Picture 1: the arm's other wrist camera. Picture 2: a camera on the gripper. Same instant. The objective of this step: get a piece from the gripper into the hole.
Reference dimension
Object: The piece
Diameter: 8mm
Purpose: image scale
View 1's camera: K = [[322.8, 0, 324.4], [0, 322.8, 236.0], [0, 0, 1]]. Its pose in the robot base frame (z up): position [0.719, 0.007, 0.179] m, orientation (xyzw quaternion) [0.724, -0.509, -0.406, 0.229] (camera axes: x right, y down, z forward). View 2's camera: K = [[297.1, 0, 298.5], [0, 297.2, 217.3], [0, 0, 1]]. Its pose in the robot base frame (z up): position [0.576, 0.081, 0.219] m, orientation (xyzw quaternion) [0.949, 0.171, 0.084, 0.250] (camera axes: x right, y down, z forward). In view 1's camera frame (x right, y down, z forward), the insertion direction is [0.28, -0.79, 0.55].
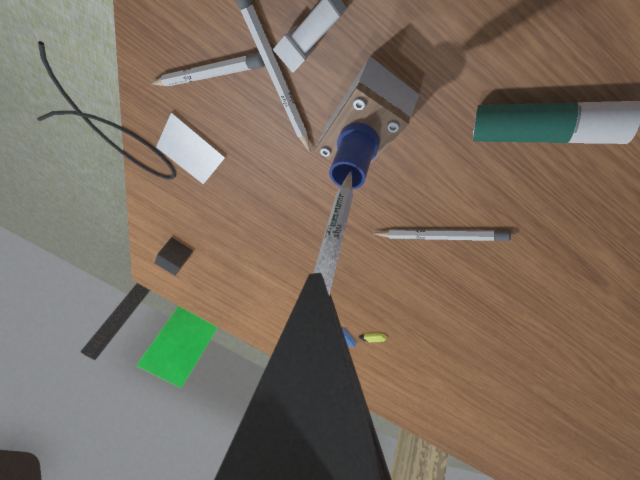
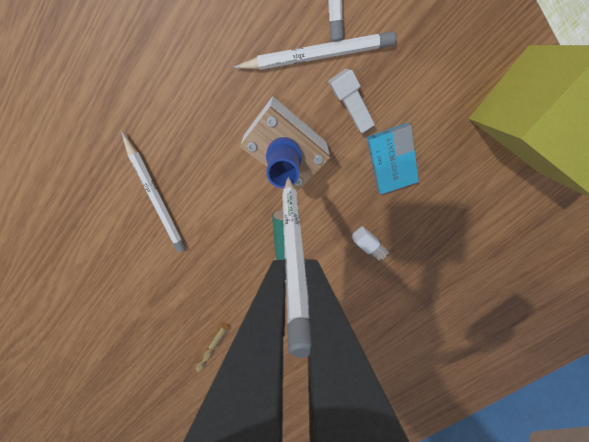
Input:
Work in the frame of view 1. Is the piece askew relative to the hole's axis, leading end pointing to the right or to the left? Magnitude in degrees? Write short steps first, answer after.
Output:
Leading end at [350, 171]
50 mm back along its center line: [329, 251]
If it were straight, that would be at [322, 254]
The difference has a component of 5.6 px to the right
At about 2.45 px/mm, that's 5.6 / 2.45 = 2.3 mm
Its tail end leans asin(2.3 / 50) = 3° that way, so its leading end points to the left
Answer: 3° left

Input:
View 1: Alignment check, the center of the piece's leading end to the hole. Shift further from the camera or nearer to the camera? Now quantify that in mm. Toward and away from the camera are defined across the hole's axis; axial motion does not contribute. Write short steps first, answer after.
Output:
View 1: leading end at [350, 171], hole at [347, 176]
View 2: leading end at [288, 177], hole at [282, 173]
Let g be the gap along the axis, d the offset away from view 1's camera, and s the offset to the right in view 1
s ≈ 1.1 mm
In view 1 it looks -2.6 mm out along the axis: 0.72 g + 0.7 d = -2.6
In view 2 it looks 3.4 mm across the axis (right is positive): -0.95 d - 0.31 s = 3.4
Solving: g = 0.2 mm, d = -3.9 mm
Answer: 3.9 mm further

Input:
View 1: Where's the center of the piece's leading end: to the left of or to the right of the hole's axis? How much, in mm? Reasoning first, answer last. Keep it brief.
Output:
Leading end at [350, 171], hole at [347, 176]
Gap along the axis ≈ 0.2 mm
Pushed straight in, it lands at [350, 171]
Its miss has a component of 2.2 px to the right
Scale that way ≈ 1.99 px/mm
Offset = 2.2 / 1.99 = 1.1 mm
Answer: 1.1 mm right

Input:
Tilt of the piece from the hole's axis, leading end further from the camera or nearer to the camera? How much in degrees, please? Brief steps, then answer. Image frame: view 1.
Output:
Leading end at [350, 171]
50 mm back along its center line: [329, 251]
If it were straight, that would be at [322, 254]
The difference has a component of 4.8 px nearer to the camera
At about 1.24 px/mm, that's 4.8 / 1.24 = 3.9 mm
Its tail end leans asin(3.9 / 50) = 4° that way, so its leading end points further from the camera
Answer: 4° further
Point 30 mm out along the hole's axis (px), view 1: [331, 221]
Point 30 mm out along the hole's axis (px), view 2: [280, 200]
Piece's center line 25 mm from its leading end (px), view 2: [290, 203]
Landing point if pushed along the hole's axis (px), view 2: [288, 177]
